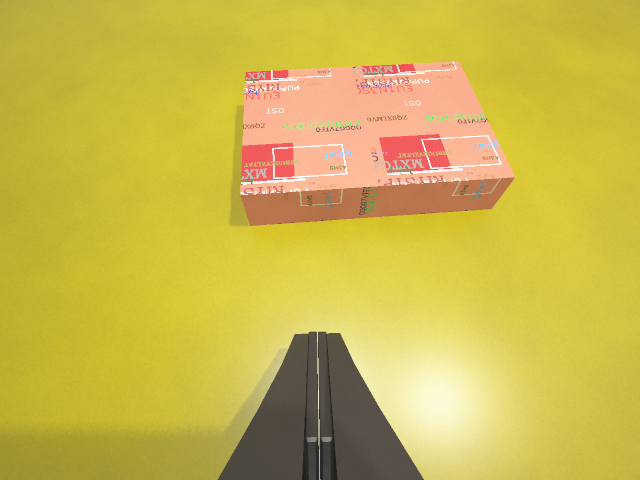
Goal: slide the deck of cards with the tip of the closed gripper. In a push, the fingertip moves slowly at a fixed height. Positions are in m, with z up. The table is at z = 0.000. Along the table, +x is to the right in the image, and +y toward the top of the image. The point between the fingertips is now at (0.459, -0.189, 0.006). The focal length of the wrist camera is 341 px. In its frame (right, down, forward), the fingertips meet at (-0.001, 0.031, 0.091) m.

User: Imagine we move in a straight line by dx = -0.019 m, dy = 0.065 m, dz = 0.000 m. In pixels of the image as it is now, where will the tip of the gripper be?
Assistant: (267, 171)

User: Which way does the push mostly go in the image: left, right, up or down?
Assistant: up

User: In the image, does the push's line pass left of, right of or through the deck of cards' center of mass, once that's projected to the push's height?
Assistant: Left of it

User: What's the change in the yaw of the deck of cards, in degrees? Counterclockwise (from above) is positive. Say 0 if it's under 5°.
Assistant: -21
